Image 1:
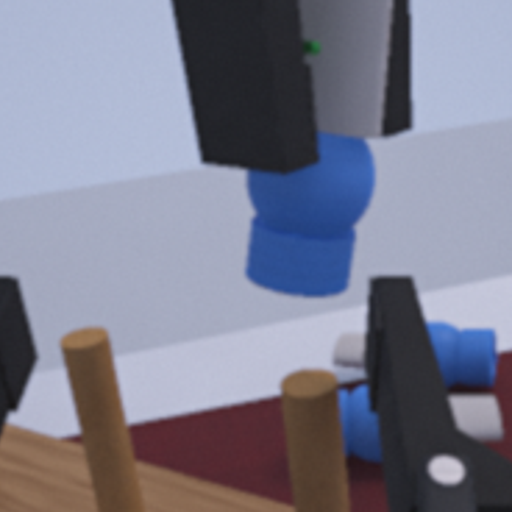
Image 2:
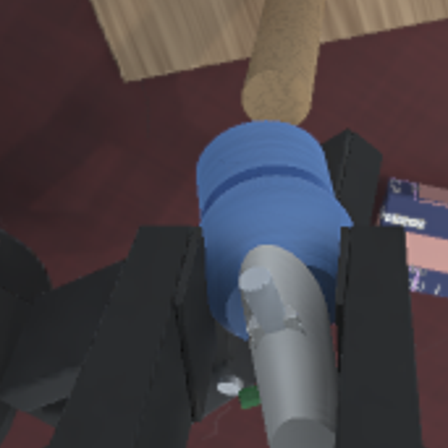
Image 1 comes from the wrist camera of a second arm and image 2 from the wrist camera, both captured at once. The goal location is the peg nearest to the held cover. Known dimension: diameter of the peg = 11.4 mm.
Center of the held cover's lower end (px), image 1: (296, 280)
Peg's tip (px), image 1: (308, 381)
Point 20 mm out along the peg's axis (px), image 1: (298, 288)
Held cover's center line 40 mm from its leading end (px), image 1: (326, 59)
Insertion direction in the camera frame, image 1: [0.10, 0.93, 0.36]
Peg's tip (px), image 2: (276, 100)
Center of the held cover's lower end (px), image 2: (261, 170)
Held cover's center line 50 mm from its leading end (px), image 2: (308, 435)
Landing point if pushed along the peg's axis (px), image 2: (275, 99)
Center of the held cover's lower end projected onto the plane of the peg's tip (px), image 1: (307, 381)
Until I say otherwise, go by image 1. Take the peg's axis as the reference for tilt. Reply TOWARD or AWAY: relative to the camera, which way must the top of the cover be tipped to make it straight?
TOWARD
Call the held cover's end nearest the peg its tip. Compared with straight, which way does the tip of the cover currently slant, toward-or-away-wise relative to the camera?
Toward the camera
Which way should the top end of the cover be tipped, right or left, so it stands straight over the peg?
It should be tipped left.
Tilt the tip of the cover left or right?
Right
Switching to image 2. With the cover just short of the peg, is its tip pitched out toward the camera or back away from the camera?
Out toward the camera
